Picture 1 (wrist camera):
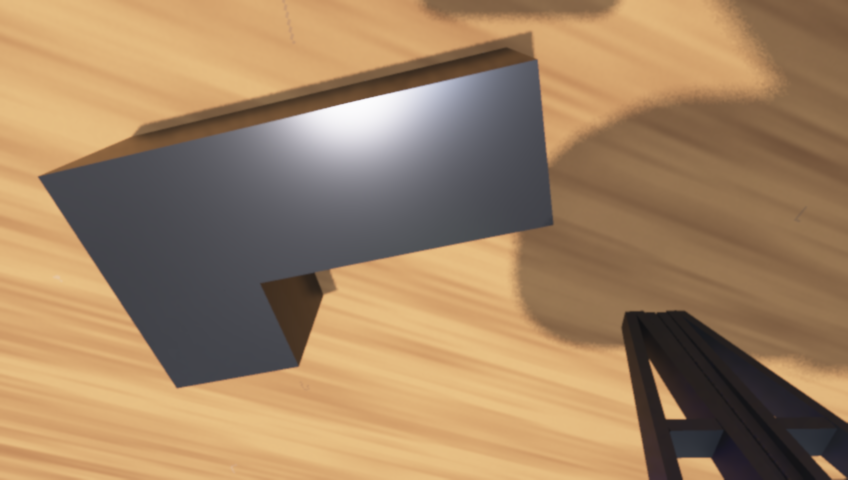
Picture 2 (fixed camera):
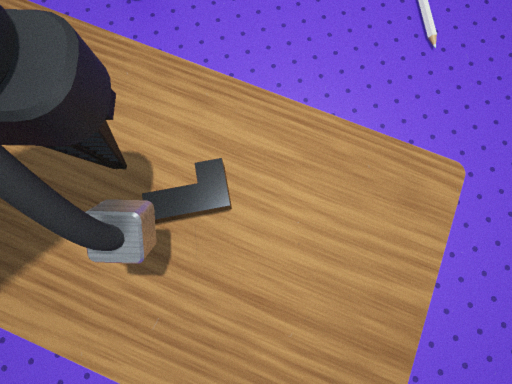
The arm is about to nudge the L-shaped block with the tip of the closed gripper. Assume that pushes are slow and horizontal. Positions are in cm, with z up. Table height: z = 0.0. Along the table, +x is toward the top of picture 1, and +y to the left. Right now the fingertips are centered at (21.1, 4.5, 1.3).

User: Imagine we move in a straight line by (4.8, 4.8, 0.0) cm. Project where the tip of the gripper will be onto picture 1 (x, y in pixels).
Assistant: (398, 48)

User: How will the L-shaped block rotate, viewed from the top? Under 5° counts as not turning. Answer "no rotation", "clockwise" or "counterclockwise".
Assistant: counterclockwise
